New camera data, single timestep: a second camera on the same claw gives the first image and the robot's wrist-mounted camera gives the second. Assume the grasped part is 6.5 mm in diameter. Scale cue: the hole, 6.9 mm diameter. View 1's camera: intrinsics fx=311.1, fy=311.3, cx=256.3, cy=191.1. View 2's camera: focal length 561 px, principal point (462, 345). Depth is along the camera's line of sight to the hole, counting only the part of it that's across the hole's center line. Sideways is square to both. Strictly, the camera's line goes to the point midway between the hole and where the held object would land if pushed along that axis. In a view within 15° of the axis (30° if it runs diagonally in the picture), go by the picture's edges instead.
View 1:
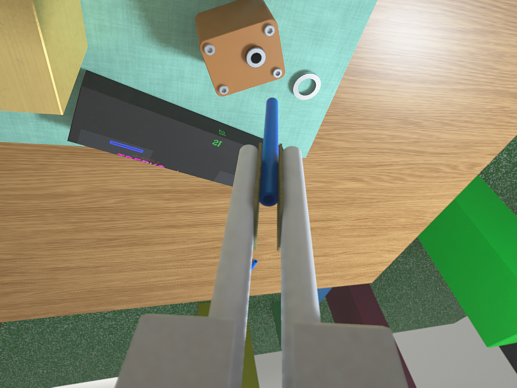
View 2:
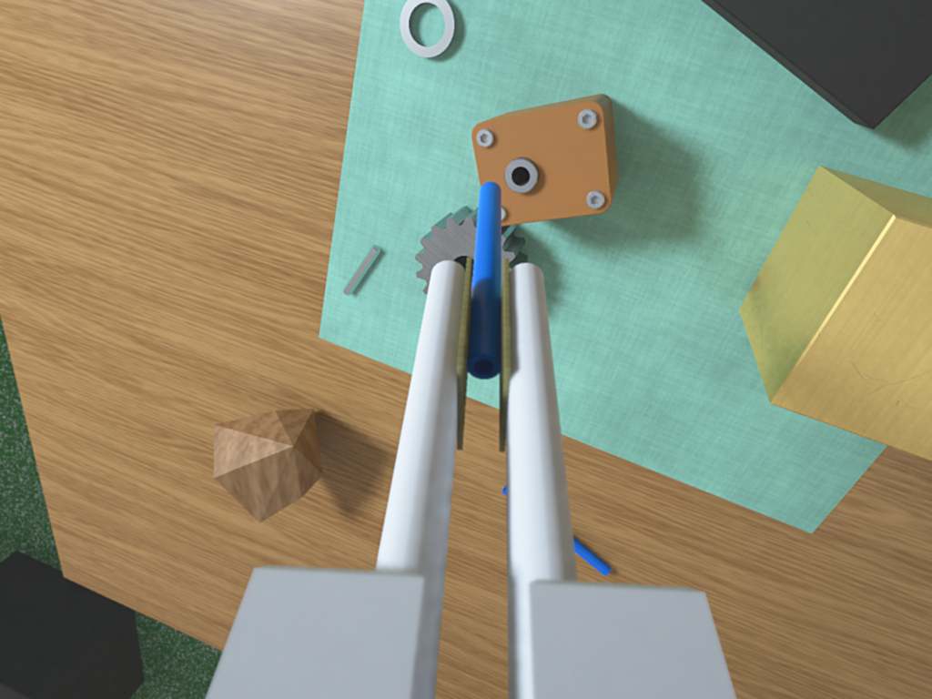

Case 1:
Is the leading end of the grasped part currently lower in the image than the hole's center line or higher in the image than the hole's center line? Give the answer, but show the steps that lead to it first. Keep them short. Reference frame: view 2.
Leading end at (490, 192), hole at (520, 176)
Gap along the axis ≈ 44.1 mm
Pushed straight in, it lands at (521, 166)
Its miss has a component of 9.4 px toward the top of the picture
Scale that way ≈ 2.86 px/mm
Offset = 9.4 / 2.86 = 3.3 mm
Answer: Higher
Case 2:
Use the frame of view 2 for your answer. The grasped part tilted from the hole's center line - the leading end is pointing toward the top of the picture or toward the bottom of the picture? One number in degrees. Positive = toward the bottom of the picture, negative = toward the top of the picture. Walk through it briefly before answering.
Leading end at (490, 192)
50 mm back along its center line: (487, 282)
If it were straight, that would be at (432, 239)
The difference has a component of 41.5 px toward the bottom of the picture
At about 4.36 px/mm, that's 41.5 / 4.36 = 9.5 mm
Its tail end leans asin(9.5 / 50) = 11° that way, so its leading end points toward the top of the picture
Answer: -11
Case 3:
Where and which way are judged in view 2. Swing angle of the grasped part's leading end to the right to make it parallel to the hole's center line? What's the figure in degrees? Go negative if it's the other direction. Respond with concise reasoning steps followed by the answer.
Leading end at (490, 192)
50 mm back along its center line: (487, 282)
If it were straight, that would be at (432, 239)
The difference has a component of 51.3 px to the right
At about 4.37 px/mm, that's 51.3 / 4.37 = 11.7 mm
Its tail end leans asin(11.7 / 50) = 14° that way, so its leading end points to the left
Answer: 14
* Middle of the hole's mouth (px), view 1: (256, 58)
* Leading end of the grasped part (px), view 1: (272, 103)
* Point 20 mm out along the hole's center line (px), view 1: (262, 74)
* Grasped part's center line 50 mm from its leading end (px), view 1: (270, 153)
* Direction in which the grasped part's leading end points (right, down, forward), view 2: [0.05, -0.62, 0.78]
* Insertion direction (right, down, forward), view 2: [0.29, -0.44, 0.85]
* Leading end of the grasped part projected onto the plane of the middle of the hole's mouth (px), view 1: (256, 63)
